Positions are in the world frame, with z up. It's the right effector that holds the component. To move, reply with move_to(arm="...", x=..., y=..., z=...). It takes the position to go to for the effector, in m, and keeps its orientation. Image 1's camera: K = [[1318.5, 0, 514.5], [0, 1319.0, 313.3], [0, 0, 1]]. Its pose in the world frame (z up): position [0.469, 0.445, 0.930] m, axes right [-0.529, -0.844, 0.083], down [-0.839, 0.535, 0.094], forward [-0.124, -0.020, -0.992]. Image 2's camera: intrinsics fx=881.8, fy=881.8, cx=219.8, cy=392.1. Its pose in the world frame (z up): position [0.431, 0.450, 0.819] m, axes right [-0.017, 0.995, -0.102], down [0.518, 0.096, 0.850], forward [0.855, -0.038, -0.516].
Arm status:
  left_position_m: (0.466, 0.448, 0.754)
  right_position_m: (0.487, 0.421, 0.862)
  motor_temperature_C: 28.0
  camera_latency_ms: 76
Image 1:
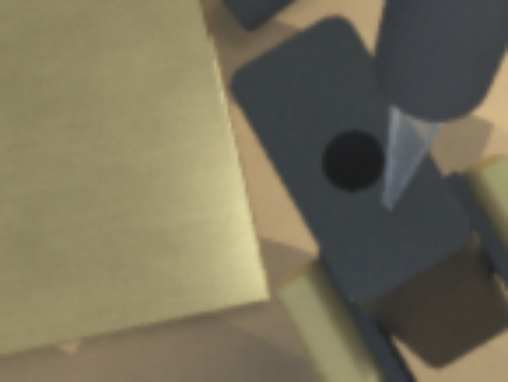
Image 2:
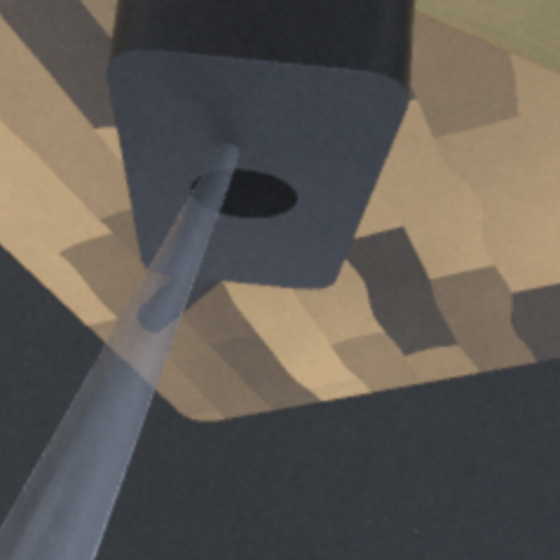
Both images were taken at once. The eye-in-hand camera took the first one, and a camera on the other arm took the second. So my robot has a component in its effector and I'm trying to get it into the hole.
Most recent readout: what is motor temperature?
28.0 C
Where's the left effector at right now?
(0.466, 0.448, 0.754)
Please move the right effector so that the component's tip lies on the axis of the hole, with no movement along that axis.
move_to(arm="right", x=0.493, y=0.422, z=0.860)
